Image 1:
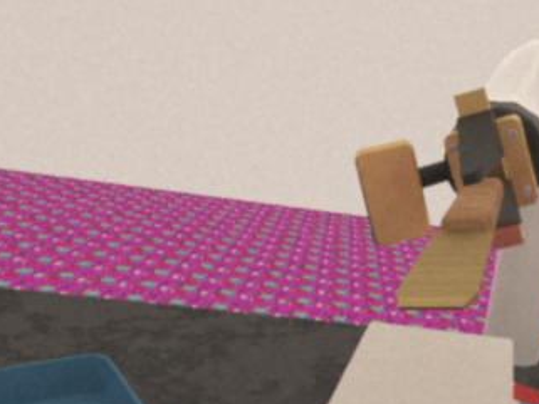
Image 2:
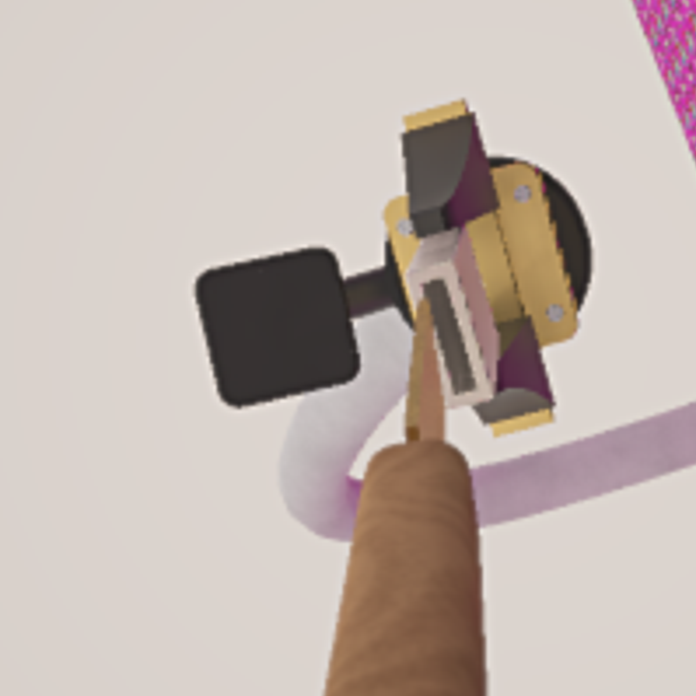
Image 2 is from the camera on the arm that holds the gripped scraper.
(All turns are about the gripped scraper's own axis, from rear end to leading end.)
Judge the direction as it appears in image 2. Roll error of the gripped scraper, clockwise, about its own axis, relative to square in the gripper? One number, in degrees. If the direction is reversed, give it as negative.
-12
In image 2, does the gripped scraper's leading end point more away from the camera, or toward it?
Away
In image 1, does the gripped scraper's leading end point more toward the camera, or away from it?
Toward
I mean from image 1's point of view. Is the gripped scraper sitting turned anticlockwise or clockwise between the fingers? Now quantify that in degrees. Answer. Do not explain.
12° clockwise
